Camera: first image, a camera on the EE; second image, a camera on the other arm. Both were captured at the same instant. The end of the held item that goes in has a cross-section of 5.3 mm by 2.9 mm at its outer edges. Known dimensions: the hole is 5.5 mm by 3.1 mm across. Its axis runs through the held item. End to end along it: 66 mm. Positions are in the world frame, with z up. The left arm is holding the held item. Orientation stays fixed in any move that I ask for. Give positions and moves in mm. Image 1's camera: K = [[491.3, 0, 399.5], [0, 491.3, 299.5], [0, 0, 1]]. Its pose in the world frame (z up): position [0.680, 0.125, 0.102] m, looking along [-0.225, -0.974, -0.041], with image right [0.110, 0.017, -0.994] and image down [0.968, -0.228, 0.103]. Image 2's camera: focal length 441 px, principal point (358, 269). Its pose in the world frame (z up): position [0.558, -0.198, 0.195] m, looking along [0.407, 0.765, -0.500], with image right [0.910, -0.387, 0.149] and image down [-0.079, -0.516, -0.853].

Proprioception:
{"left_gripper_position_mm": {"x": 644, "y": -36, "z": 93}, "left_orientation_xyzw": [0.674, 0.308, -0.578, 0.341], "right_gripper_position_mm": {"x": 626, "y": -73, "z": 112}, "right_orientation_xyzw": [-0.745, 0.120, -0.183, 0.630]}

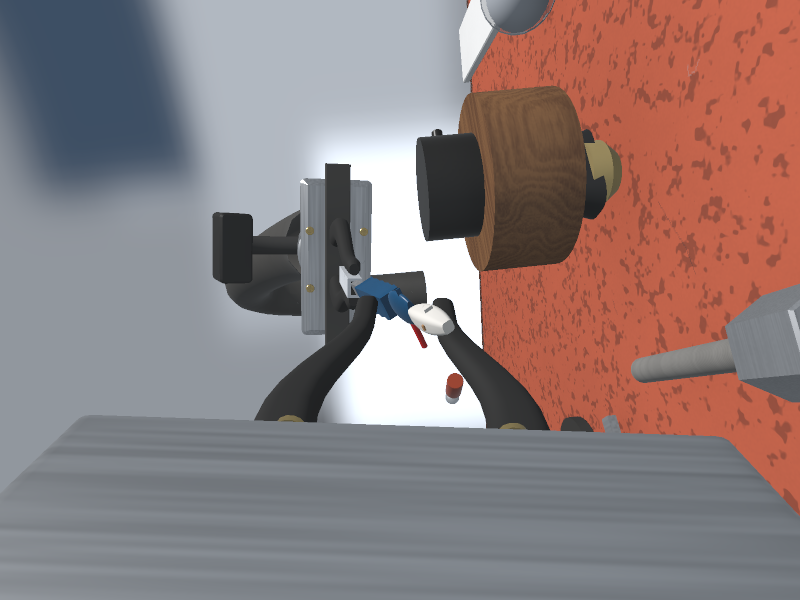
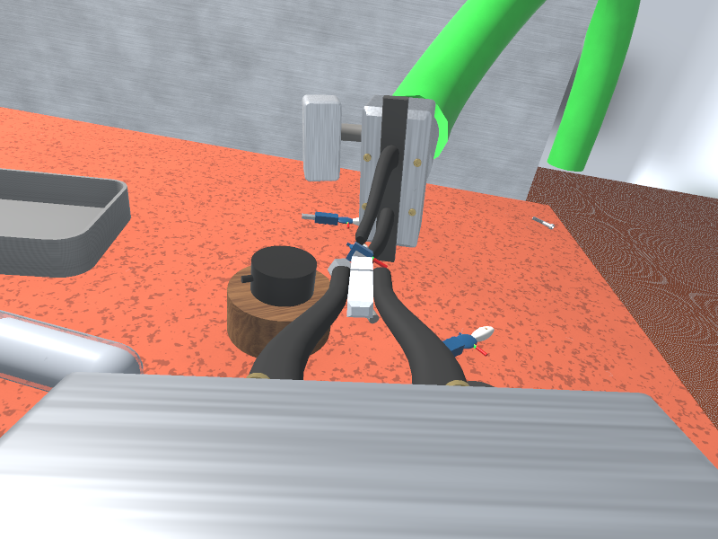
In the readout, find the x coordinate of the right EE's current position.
626

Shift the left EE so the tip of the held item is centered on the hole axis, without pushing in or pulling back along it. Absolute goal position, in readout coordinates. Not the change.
{"x": 645, "y": -37, "z": 93}
